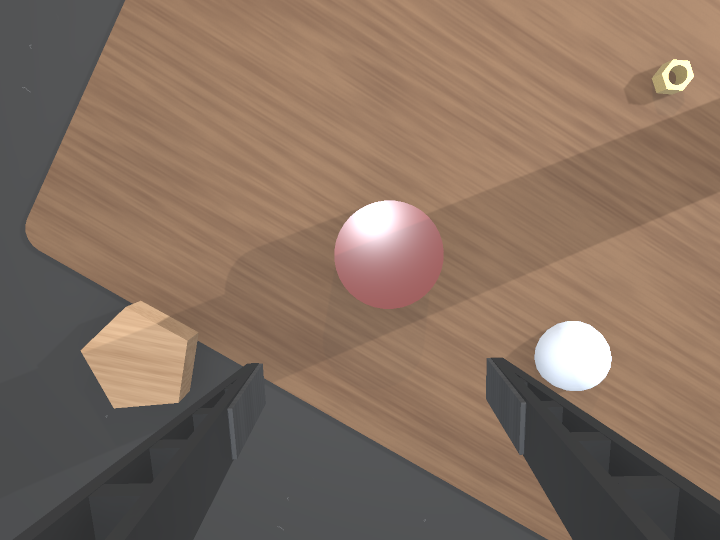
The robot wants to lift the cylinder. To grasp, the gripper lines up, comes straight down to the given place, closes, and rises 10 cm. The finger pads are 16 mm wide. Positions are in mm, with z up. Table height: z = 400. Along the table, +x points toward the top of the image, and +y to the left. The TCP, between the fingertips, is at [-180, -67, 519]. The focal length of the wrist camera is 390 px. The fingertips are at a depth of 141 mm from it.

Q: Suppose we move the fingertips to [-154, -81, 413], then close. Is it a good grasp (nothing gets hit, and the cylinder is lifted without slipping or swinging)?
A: Yes.
